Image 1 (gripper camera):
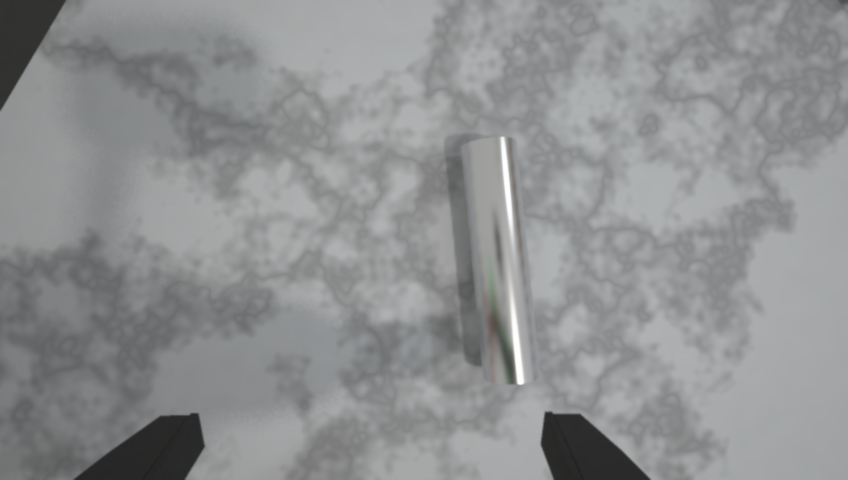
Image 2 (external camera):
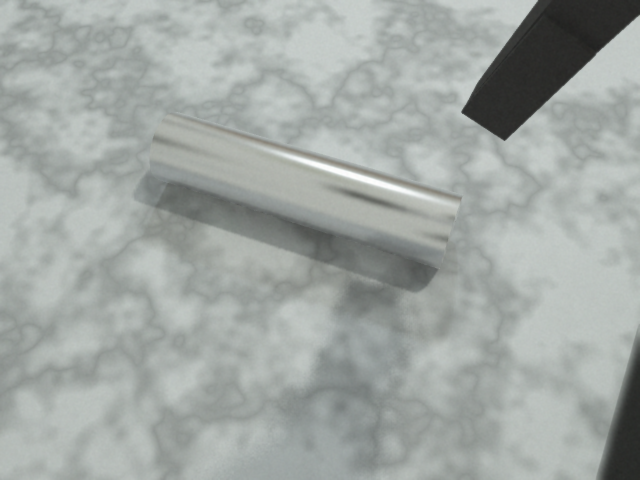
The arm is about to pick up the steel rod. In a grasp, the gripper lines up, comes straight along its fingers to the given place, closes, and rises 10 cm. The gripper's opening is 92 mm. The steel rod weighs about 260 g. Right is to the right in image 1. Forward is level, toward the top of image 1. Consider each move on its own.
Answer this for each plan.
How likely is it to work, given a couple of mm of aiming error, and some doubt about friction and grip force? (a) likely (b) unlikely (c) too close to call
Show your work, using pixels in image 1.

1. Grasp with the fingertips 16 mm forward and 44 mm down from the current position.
Open fingertips: [263, 336] and [505, 336]
Their height above the table: 13 mm
Way in: a finger hits the steel rod at [516, 364].
Answer: b

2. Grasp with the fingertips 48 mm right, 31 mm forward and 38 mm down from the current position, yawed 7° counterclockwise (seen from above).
Open fingertips: [389, 311] and [634, 282]
Their height above the table: 19 mm
Way in: clear.
The fingers overlap it by 5 mm from their tips.
They meet a corner or a slope.
That's too steep for friction to hold.
Answer: b

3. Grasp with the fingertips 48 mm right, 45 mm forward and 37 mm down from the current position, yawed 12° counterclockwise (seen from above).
Open fingertips: [392, 286] and [635, 235]
Their height above the table: 20 mm
Way in: clear.
The fingers overlap it by 4 mm from their tips.
They meet a corner or a slope.
That's too steep for friction to hold.
Answer: b

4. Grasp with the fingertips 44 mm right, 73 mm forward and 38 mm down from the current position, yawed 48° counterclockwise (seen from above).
Open fingertips: [420, 275] and [585, 94]
Their height above the table: 19 mm
Way in: clear.
The fingers overlap it by 5 mm from their tips.
They meet a corner or a slope.
That's too steep for friction to hold.
Answer: b

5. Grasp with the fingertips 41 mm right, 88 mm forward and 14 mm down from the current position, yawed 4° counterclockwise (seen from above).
Open fingertips: [362, 132] and [651, 117]
Their height above the table: 43 mm
Way in: clear.
Between the pads: nothing. They close 20 mm short of it.
Answer: b
